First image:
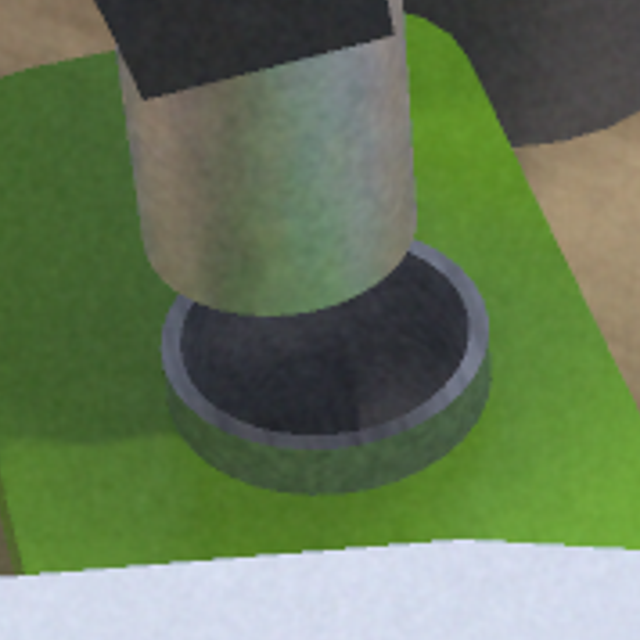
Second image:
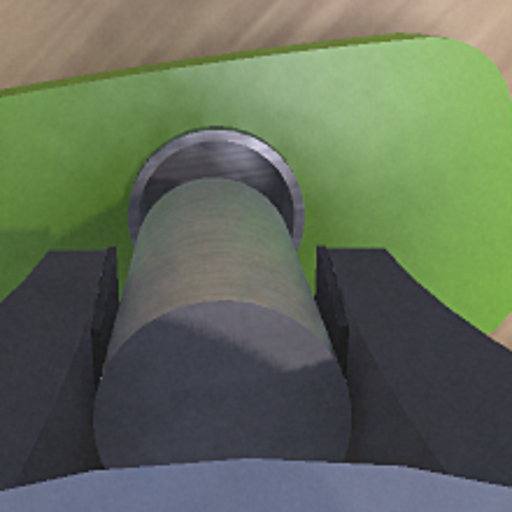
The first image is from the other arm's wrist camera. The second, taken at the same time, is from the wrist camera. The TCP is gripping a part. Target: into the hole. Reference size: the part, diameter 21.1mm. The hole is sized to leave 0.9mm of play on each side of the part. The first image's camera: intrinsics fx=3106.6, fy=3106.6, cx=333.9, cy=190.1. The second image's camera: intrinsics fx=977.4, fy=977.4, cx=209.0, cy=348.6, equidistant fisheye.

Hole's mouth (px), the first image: (324, 333)
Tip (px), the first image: (279, 222)
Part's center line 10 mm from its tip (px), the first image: (268, 121)
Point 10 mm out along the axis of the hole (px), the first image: (315, 237)
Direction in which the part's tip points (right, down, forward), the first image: [0.07, 0.76, 0.64]
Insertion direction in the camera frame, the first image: [0.07, 0.76, 0.64]
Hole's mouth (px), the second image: (216, 218)
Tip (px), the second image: (213, 254)
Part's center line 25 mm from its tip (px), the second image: (216, 309)
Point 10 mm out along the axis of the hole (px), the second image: (217, 233)
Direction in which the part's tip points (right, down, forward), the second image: [-0.01, -0.34, 0.94]
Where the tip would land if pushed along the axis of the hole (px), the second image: (212, 235)
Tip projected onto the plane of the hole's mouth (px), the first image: (290, 332)

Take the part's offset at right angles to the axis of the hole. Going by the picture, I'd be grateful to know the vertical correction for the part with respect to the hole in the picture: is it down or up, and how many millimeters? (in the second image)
Up, 3 mm

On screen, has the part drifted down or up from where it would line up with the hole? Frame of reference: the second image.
Down

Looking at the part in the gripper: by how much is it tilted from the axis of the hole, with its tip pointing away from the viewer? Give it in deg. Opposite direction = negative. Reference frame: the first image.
0
